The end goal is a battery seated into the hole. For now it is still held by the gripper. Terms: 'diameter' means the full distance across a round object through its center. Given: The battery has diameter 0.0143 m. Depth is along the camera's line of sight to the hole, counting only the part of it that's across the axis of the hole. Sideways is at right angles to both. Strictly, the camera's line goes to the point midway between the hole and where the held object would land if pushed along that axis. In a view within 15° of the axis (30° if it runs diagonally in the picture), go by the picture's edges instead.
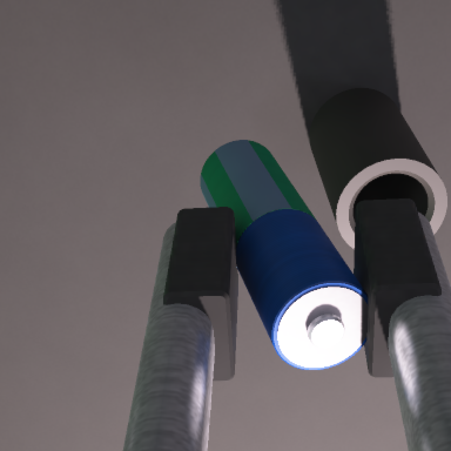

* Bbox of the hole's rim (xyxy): [353, 175, 429, 243]
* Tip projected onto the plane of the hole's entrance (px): [235, 156]
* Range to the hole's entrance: 17.6 cm
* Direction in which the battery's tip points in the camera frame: [-0.18, -0.55, 0.82]
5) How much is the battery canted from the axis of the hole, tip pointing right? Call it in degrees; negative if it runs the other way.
-9
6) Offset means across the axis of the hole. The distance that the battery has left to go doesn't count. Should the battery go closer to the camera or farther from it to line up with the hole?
Farther
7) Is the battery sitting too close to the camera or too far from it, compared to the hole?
Too close
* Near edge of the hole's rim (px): [382, 177]
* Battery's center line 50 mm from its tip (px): [324, 328]
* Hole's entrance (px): [391, 210]
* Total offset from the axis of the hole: 33 mm
